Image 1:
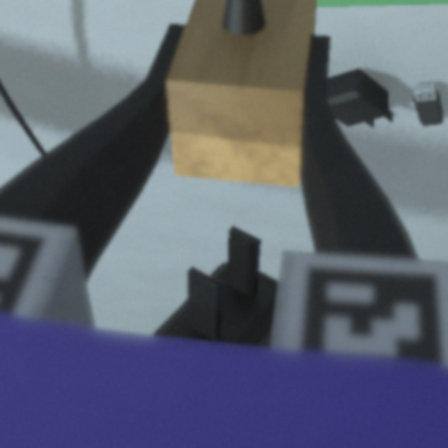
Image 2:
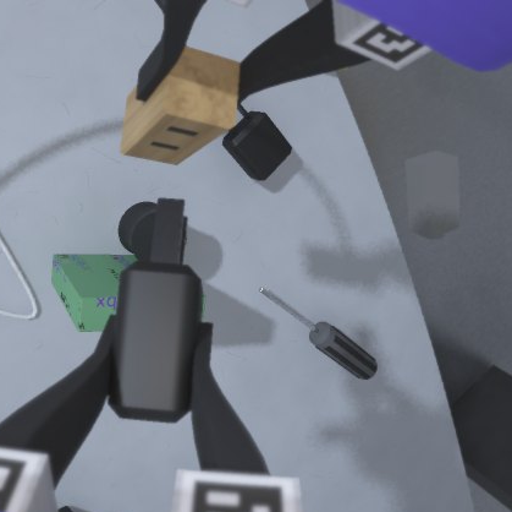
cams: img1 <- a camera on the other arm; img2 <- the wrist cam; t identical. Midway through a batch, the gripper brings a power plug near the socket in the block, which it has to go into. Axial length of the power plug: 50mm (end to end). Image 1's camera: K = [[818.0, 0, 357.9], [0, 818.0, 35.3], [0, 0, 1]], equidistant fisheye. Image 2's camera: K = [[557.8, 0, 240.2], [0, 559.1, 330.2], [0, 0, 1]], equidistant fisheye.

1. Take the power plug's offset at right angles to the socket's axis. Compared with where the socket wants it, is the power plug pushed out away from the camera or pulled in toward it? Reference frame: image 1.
Pulled in
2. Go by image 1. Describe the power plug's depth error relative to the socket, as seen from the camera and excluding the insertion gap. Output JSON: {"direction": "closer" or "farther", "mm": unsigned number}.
{"direction": "closer", "mm": 10.7}
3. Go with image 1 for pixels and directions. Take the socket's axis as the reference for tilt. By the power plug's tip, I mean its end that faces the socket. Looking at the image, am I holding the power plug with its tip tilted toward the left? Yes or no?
No
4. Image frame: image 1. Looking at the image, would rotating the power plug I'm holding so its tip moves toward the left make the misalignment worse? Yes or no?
No
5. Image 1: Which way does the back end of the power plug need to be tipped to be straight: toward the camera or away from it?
The back end needs to be tipped away from the camera.
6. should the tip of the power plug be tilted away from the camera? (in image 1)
no
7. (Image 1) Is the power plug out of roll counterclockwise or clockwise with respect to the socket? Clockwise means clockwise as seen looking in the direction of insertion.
Counterclockwise
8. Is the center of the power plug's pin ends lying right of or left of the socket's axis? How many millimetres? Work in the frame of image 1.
Left, 4.1 mm
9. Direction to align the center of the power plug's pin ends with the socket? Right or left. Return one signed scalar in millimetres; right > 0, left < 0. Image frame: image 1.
+4.1
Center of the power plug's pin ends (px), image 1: (225, 253)
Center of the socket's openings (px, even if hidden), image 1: (244, 120)
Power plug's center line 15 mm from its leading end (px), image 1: (223, 306)
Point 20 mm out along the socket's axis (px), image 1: (245, 201)
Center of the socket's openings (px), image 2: (173, 139)
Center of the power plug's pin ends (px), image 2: (173, 207)
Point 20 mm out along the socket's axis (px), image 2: (166, 209)
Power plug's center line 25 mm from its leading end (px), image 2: (162, 310)
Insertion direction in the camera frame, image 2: [0.06, -1.00, 0.04]
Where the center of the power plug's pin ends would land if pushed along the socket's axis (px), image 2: (181, 123)
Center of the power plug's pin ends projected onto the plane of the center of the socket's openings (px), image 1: (220, 164)
